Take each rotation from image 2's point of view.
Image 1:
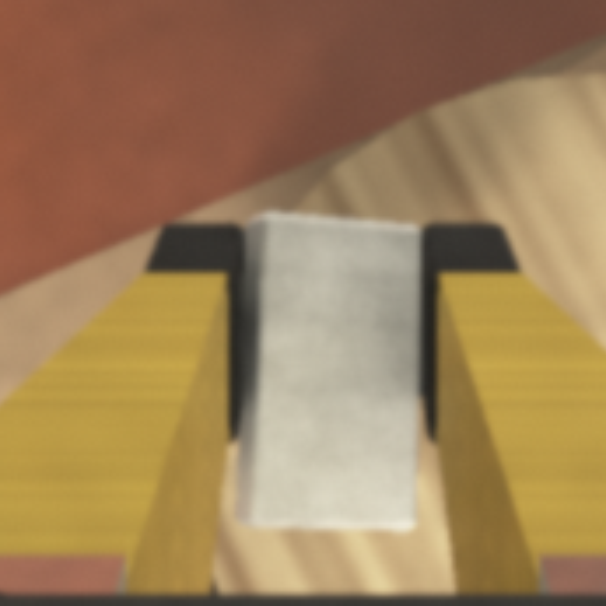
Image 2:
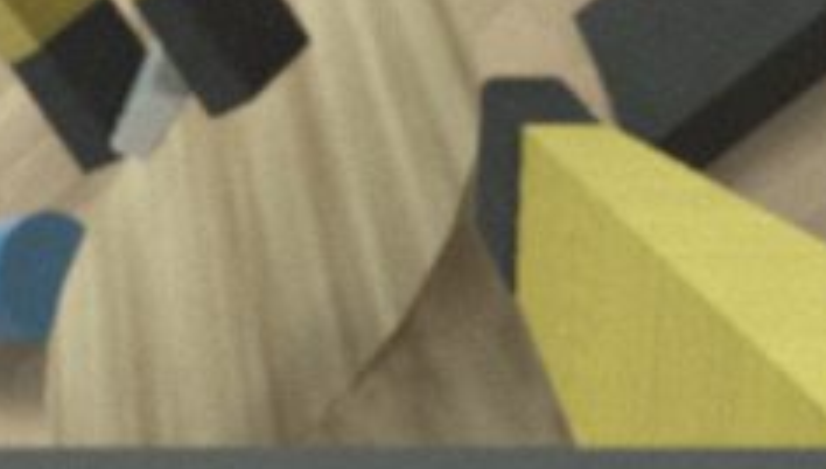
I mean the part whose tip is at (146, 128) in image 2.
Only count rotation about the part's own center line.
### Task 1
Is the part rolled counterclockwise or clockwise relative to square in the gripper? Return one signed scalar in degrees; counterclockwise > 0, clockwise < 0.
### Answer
23
